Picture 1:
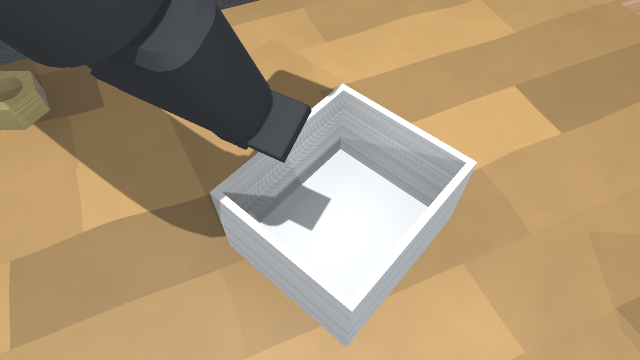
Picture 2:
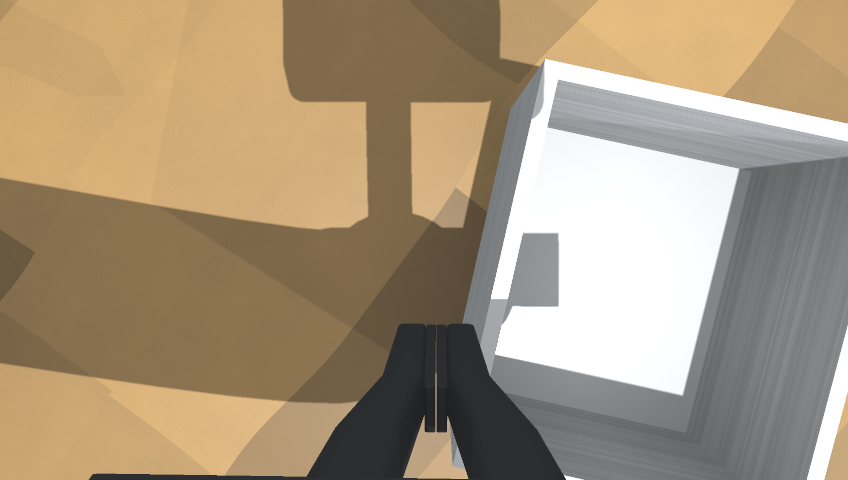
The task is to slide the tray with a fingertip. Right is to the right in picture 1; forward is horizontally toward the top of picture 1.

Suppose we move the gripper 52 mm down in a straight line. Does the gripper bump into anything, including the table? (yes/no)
yes
